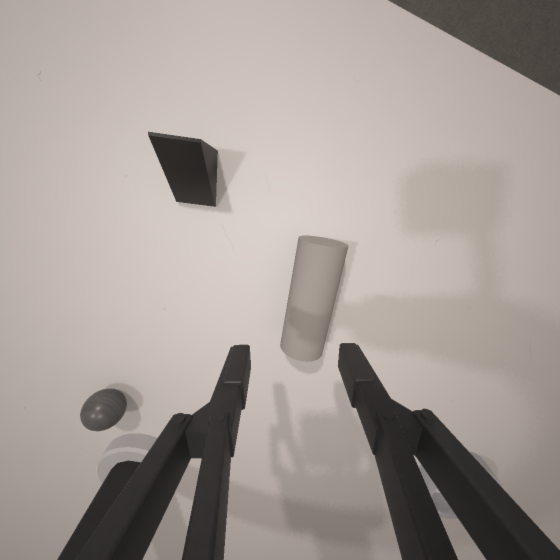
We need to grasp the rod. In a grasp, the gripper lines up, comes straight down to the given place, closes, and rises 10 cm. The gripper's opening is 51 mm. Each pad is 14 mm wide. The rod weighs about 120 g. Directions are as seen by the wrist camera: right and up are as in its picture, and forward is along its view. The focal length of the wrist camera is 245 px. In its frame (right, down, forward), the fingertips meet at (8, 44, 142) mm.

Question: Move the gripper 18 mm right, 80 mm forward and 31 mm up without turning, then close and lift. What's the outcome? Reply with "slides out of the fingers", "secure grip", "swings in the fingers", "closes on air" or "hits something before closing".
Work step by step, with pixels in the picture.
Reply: Open fingertips: (280, 294) and (336, 293)
Their height above the table: 13 mm
Way in: clear.
The fingers overlap it by 28 mm from their tips.
Width at the pads: 42 mm
Once gripped, the pads press on it about 10° from head-on.
Weight: about 120 g
Center of mass: (311, 298), 1 mm horizontally from the middle of where it's gripped
The pads can hold that.
Answer: secure grip
